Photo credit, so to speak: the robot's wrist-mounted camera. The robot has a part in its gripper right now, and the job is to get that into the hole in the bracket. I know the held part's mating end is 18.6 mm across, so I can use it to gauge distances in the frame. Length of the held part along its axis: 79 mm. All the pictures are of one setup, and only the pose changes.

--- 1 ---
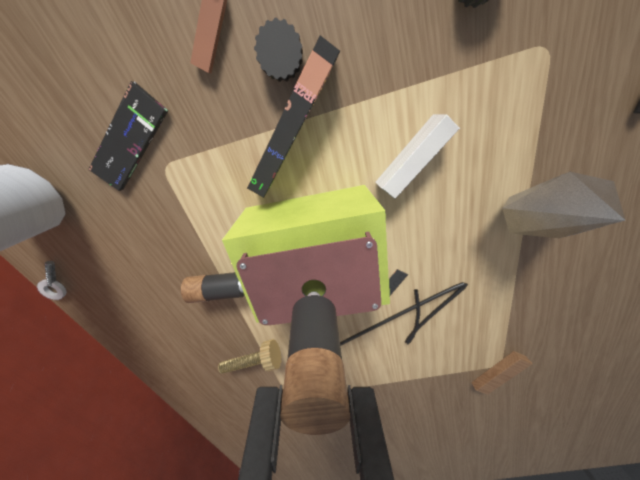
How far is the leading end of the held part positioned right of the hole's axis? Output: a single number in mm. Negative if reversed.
0

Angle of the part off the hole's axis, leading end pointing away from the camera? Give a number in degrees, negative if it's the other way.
0

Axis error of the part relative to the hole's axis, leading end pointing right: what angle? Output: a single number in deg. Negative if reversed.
0

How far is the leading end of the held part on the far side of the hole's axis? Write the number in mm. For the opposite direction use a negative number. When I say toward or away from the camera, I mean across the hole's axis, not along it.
0

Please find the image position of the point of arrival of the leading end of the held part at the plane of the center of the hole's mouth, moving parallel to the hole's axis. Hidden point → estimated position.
(313, 289)

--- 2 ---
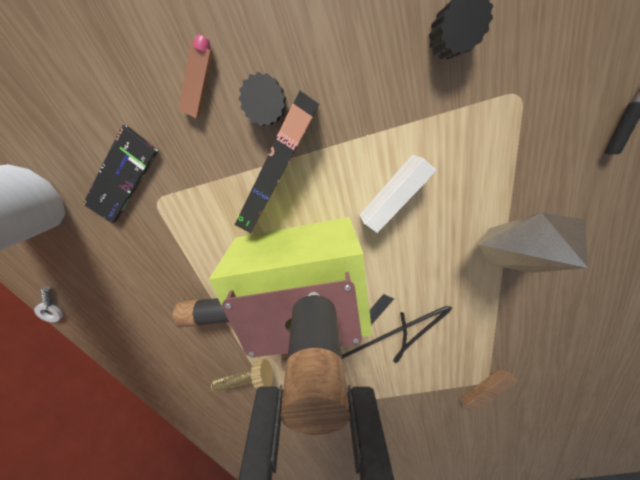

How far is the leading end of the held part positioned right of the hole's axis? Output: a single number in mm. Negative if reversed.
12

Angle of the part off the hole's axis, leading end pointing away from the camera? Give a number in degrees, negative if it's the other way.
0

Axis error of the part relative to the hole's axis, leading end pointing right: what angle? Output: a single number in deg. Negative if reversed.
0

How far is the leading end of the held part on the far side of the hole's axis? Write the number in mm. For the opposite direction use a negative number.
-32

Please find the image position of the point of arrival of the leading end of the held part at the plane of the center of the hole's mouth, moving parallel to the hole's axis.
(313, 295)

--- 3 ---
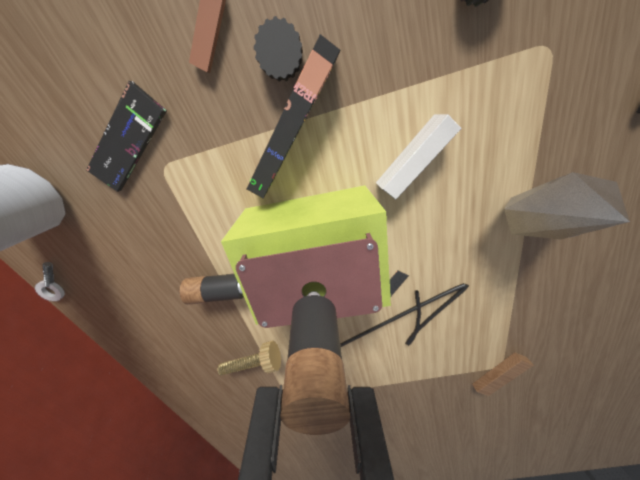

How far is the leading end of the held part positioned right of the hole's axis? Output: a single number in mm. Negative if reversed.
0

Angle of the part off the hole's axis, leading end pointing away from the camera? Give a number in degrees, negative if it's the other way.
0

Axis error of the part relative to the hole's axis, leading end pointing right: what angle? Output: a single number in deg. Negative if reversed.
0

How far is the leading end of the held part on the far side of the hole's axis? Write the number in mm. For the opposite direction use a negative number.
0

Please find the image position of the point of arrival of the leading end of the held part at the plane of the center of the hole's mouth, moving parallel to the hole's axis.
(313, 291)

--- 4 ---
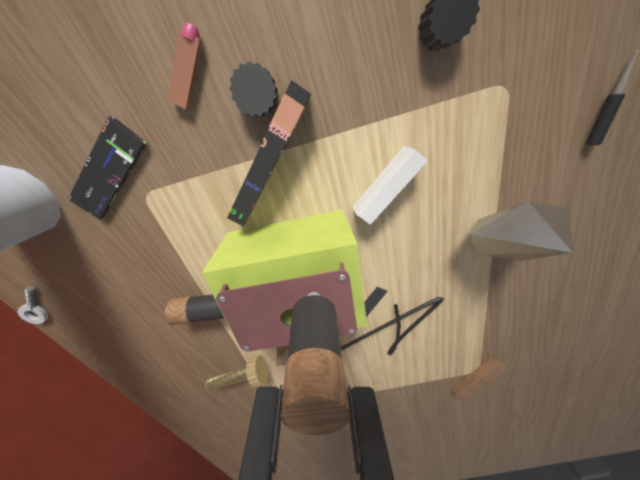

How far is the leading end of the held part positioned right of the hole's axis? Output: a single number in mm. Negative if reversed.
17

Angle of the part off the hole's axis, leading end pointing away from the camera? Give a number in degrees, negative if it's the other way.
0

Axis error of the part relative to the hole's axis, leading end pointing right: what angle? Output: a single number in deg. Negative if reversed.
2

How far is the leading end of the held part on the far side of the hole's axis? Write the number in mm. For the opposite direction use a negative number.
-25

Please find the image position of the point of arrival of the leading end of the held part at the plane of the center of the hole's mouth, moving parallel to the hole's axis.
(313, 293)

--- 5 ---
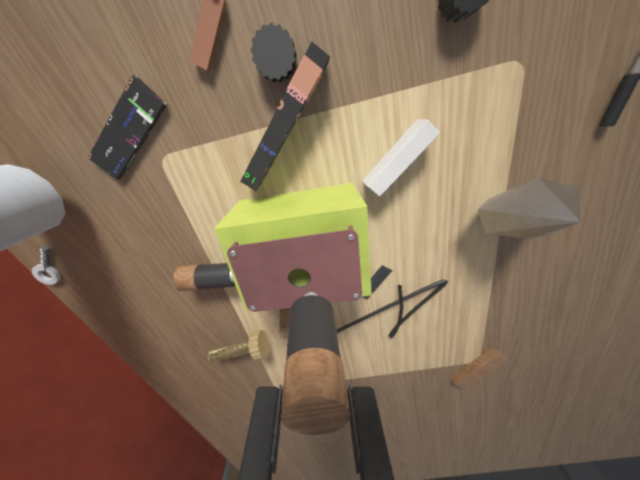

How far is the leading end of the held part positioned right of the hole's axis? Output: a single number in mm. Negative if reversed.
10

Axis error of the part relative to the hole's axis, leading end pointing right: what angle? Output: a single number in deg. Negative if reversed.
-2

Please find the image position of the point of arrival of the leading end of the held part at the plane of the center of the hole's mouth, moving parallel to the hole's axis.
(311, 278)

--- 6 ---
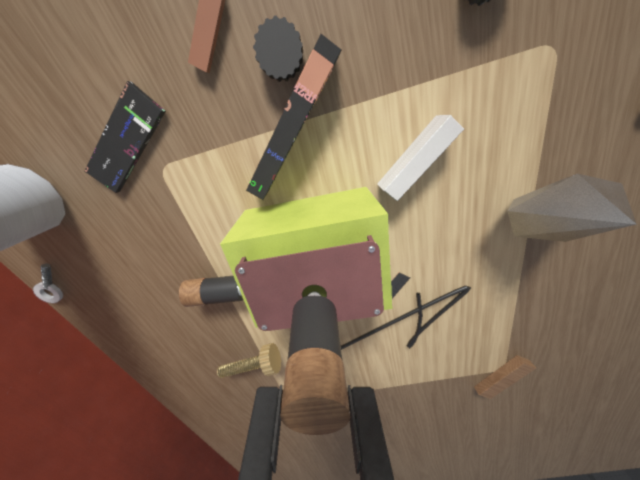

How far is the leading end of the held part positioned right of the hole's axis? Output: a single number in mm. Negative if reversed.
0

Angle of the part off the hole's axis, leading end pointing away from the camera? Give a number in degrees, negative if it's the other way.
0

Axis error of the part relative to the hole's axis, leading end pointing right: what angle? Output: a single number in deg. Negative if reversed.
0

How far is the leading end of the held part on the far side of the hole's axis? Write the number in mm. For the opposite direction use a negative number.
0

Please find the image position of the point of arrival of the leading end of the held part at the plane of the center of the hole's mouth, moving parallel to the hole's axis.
(314, 294)

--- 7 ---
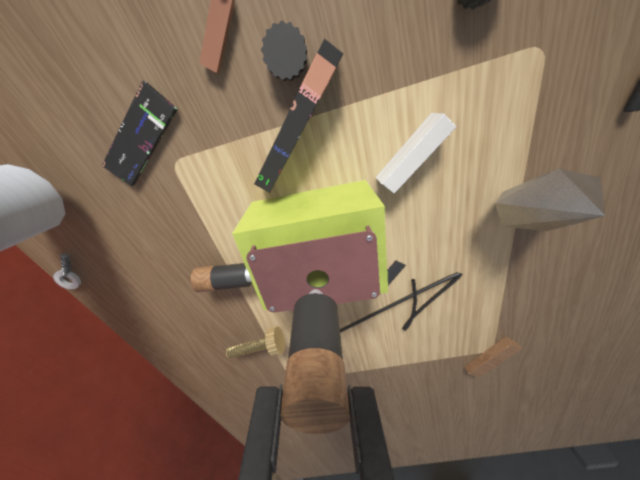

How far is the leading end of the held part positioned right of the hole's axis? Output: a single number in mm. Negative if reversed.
-2

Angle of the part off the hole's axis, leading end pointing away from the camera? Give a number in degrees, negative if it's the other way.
0

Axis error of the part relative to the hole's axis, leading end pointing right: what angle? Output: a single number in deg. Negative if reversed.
1

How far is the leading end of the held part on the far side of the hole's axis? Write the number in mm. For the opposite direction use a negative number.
-6

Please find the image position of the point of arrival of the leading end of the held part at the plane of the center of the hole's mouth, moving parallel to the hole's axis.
(315, 274)
